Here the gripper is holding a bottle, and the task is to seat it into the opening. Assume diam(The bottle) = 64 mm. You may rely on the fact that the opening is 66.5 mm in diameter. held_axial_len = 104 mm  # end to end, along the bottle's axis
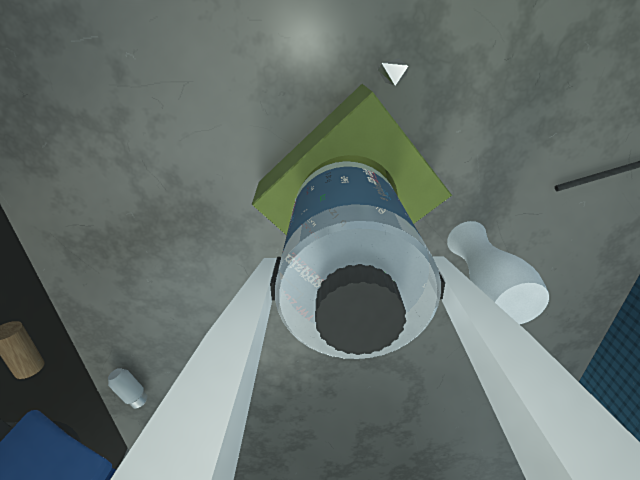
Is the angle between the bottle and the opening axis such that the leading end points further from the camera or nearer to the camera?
further

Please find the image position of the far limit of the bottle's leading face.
x=355, y=252

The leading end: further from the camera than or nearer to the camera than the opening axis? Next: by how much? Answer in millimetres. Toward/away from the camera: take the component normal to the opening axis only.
nearer, 2.4 mm

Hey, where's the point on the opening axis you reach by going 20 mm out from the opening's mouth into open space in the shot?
x=351, y=218

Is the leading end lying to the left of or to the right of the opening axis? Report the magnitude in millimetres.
left, 2.8 mm

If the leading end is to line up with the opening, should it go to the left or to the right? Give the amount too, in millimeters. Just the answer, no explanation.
right, 2.8 mm

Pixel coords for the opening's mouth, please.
x=347, y=204

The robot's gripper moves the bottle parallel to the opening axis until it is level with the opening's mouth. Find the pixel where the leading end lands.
x=343, y=202

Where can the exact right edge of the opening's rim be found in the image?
x=397, y=191

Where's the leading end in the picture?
x=345, y=211

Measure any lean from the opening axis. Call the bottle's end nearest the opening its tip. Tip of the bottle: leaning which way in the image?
Right

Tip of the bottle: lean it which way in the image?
Left

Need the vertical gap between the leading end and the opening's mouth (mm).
14.2 mm
